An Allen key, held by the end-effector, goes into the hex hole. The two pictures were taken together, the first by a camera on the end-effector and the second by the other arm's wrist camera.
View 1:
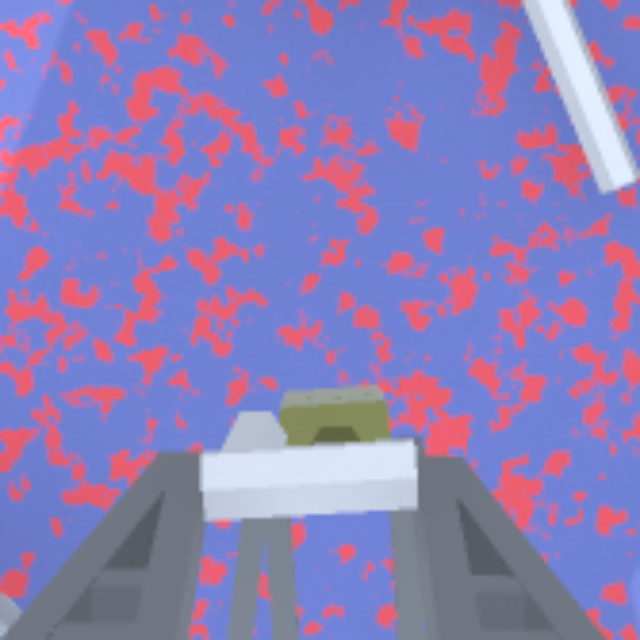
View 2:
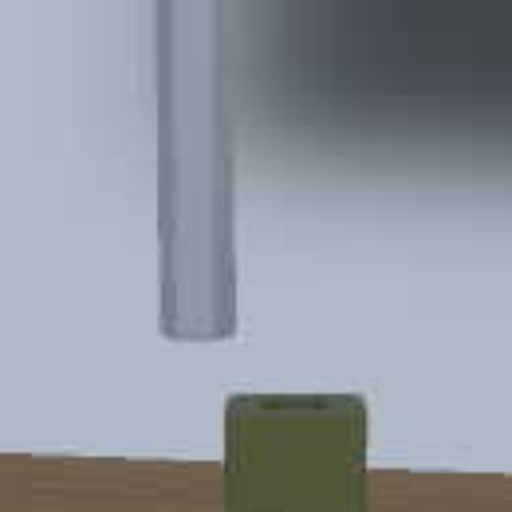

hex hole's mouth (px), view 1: (336, 453)
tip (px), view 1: (256, 437)
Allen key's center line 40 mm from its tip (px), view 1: (242, 482)
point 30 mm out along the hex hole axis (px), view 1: (340, 487)
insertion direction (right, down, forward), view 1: [0.01, -0.08, 1.00]
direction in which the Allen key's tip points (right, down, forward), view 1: [0.01, -0.08, 1.00]
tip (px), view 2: (197, 336)
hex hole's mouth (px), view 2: (295, 404)
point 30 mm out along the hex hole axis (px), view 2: (295, 30)
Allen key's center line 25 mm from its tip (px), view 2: (194, 27)
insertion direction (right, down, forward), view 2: [0.00, 0.98, 0.21]
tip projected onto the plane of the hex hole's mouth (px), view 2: (198, 399)
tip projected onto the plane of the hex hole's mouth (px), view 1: (258, 432)
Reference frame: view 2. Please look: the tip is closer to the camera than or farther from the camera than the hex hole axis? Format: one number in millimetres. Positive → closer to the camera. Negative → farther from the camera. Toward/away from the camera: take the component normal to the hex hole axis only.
-3.0
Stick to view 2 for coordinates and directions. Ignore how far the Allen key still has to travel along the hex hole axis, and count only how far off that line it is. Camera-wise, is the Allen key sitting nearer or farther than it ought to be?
farther
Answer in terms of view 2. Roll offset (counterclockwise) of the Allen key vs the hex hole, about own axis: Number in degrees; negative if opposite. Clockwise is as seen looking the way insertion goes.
-0.3
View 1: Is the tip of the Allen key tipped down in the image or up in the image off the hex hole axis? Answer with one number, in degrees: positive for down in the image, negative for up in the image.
0.0
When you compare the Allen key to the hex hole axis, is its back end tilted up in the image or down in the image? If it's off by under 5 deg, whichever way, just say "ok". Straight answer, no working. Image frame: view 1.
ok
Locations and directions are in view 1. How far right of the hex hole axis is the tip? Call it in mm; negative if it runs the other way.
-8.3
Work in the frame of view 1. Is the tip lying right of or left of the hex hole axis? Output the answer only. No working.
left
